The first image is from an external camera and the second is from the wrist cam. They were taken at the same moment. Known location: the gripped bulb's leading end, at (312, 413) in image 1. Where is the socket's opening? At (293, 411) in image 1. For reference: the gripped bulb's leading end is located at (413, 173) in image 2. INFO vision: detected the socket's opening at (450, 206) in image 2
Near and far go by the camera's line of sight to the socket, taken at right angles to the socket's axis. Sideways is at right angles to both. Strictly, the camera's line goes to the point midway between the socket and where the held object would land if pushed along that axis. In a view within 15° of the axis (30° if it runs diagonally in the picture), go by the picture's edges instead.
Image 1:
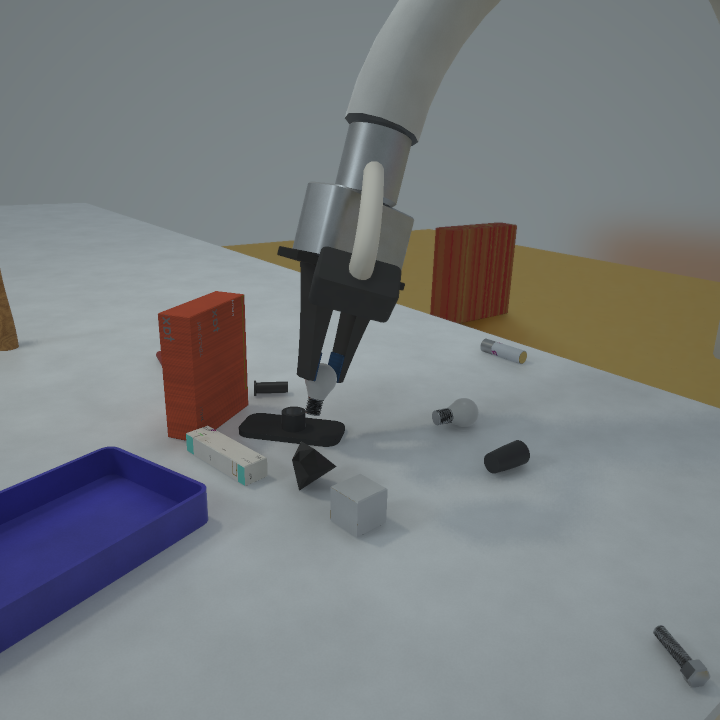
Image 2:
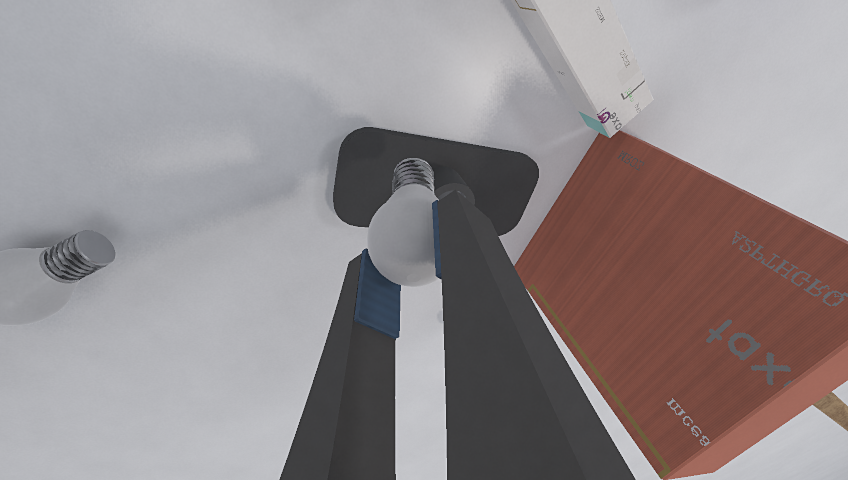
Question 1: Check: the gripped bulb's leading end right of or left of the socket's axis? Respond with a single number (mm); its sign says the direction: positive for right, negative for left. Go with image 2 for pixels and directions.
-4.5
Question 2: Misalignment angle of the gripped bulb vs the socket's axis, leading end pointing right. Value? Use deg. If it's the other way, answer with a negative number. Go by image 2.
+18
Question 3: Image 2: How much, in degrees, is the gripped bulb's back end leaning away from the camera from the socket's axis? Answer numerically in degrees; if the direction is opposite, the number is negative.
+5
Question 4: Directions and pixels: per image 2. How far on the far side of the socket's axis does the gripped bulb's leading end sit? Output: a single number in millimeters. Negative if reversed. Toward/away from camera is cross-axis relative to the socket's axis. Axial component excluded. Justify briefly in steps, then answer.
Image 2: leading end at (413, 173), socket at (450, 206)
Image 1: leading end at (312, 413), socket at (293, 411)
Let g be the gap along the axis, d the offset away from image 2's camera, and s the offset to the right in image 2
s ≈ -4.5 mm
In image 2 it looks -14.1 mm out along the axis: 0.59 g + 0.81 d + 0.02 s = -14.1
In image 1 it looks -2.1 mm out along the axis: 0.91 g + 0.37 d - 0.17 s = -2.1
Solving: g = 5.5 mm, d = -21.3 mm
=> -21.3
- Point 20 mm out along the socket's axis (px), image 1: (293, 386)
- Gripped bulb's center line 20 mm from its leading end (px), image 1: (318, 387)
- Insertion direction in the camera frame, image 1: [-0.03, 0.94, 0.34]
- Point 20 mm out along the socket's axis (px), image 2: (471, 240)
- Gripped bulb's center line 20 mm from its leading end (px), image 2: (413, 222)
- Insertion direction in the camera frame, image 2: [-0.25, -0.57, 0.79]
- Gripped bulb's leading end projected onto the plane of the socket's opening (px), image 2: (409, 165)
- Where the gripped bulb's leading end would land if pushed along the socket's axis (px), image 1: (312, 420)
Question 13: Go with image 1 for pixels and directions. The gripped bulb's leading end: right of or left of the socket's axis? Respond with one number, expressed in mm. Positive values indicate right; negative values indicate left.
+13.5
